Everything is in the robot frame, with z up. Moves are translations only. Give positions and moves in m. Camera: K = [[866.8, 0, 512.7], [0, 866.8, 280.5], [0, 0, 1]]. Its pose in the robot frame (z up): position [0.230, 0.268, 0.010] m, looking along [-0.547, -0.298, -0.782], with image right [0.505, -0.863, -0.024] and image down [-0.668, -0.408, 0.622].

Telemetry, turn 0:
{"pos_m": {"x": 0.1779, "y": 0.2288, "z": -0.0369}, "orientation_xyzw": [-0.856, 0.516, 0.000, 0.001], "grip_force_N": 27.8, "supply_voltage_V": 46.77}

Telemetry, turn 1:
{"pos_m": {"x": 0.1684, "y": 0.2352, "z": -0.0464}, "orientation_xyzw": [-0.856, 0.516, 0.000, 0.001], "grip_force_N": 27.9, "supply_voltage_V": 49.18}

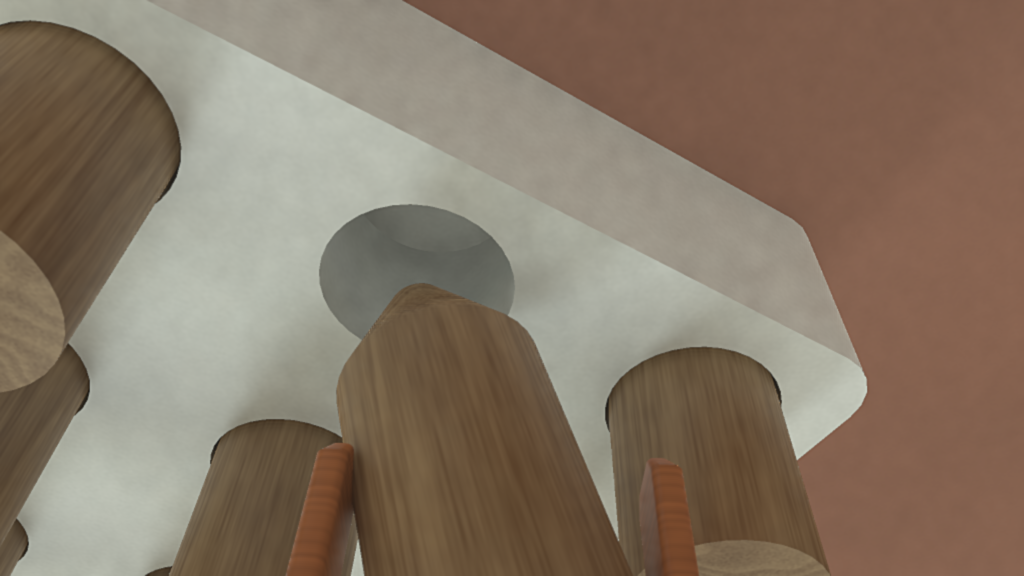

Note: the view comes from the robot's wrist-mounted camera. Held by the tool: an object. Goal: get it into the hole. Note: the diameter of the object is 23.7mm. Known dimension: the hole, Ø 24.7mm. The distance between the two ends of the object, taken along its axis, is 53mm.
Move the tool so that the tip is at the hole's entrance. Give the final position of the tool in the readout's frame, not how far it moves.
{"x": 0.1702, "y": 0.2363, "z": -0.0476}

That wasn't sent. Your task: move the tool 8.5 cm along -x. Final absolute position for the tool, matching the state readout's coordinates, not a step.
{"x": 0.0834, "y": 0.2352, "z": -0.0464}
